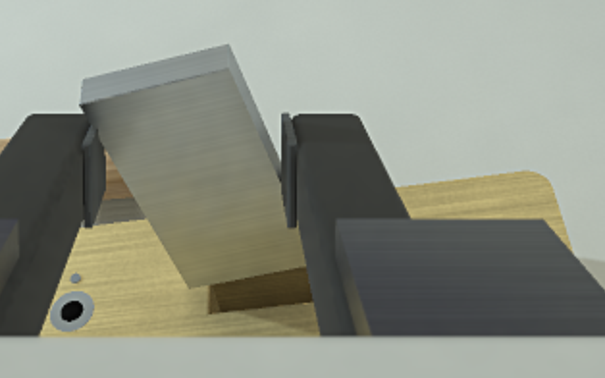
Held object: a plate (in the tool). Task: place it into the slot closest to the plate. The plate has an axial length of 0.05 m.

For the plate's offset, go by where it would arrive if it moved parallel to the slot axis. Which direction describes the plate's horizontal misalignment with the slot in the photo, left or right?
Left
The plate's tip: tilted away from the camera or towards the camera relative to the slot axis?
towards
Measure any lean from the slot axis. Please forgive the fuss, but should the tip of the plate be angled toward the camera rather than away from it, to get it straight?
No
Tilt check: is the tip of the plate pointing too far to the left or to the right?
right
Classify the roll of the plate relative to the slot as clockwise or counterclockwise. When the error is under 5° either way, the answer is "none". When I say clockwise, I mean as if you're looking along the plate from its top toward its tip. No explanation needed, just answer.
none
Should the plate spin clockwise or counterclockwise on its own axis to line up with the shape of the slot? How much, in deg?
0.0°
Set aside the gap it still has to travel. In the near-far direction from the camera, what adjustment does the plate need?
Move it nearer the camera.
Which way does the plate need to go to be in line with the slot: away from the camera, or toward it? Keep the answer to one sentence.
It needs to go toward the camera.
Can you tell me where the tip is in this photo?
(252, 264)
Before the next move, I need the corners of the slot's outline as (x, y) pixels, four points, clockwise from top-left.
(209, 277), (347, 260), (351, 296), (209, 313)
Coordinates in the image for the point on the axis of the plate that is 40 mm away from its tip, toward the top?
(176, 117)
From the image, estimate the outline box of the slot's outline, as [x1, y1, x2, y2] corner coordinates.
[209, 260, 351, 313]
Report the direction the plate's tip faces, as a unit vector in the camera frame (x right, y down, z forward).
[0.31, 0.73, 0.61]
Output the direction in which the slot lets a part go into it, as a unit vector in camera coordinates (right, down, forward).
[0.19, 0.75, 0.64]
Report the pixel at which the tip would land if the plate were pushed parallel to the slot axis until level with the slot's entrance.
(256, 279)
